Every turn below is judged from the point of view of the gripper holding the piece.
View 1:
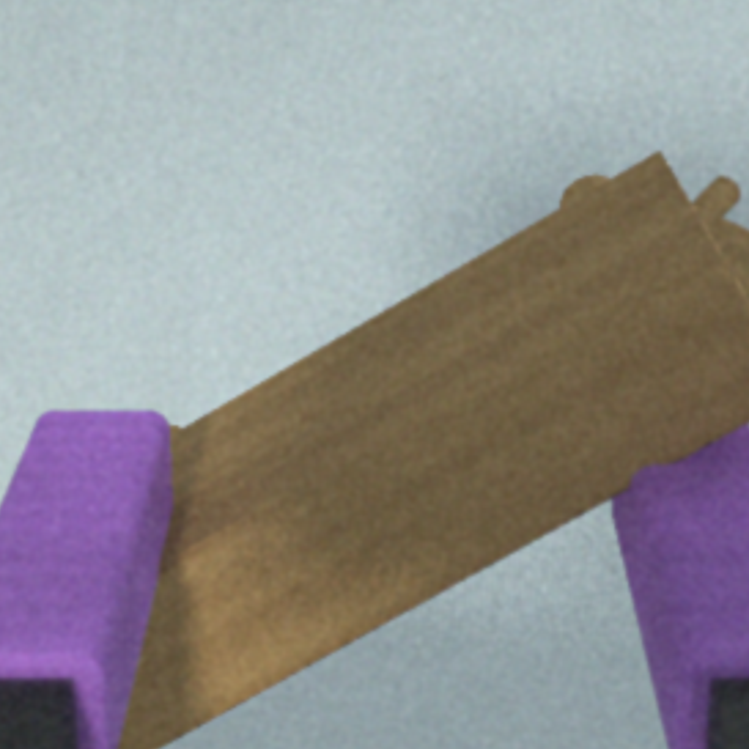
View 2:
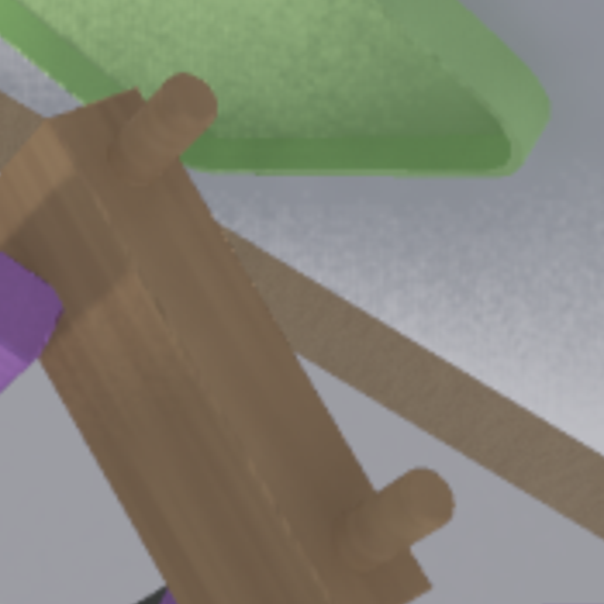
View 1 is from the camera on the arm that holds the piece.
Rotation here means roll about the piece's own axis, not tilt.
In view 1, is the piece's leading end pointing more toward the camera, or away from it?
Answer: Away
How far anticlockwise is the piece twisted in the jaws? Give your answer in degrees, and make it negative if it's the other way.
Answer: +32
